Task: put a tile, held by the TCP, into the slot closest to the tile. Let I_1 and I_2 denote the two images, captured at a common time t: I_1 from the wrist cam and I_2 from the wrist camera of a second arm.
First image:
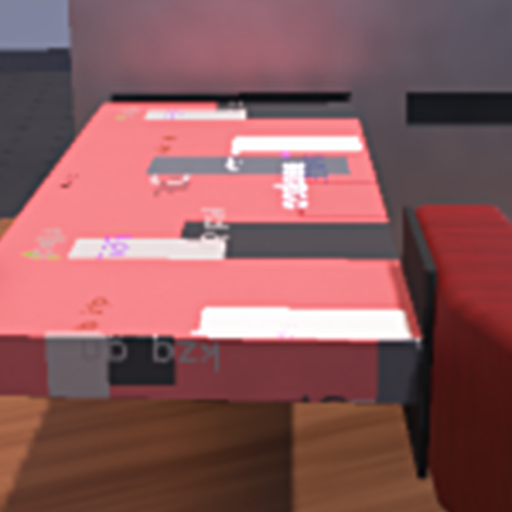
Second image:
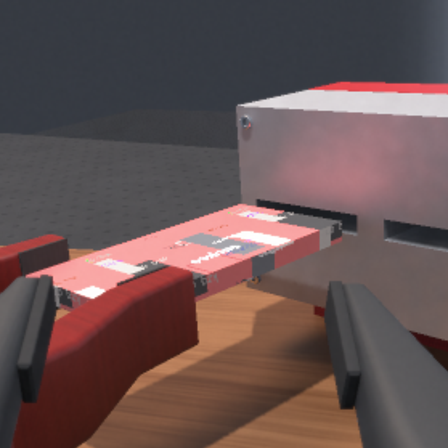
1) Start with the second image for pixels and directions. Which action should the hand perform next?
It's lined up and straight, so push it straight in.

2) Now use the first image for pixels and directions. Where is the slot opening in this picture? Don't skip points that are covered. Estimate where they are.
(229, 111)

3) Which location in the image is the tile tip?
(227, 121)

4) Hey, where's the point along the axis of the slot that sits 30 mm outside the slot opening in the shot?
(220, 153)

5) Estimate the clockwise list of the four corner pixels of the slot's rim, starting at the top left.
(110, 93), (350, 92), (350, 128), (112, 129)

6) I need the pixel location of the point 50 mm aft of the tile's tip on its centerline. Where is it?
(208, 208)

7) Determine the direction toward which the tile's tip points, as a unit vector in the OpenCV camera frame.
[0.08, -0.26, 0.96]

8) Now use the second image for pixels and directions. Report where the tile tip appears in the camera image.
(289, 221)

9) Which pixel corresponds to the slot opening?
(304, 216)

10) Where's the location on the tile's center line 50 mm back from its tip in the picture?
(188, 258)

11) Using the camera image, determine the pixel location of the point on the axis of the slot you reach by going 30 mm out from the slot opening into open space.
(248, 236)

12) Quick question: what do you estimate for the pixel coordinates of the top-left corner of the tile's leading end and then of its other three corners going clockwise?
(241, 204), (342, 221), (342, 240), (242, 221)

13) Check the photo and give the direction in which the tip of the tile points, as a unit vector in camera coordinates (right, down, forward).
[0.72, -0.32, 0.61]

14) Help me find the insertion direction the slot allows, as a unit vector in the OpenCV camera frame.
[0.73, -0.32, 0.61]

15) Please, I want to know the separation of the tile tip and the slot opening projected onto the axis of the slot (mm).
8.4 mm

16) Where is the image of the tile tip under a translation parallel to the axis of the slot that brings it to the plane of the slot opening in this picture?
(304, 215)

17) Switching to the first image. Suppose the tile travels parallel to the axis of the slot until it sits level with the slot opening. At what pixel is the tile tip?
(230, 110)
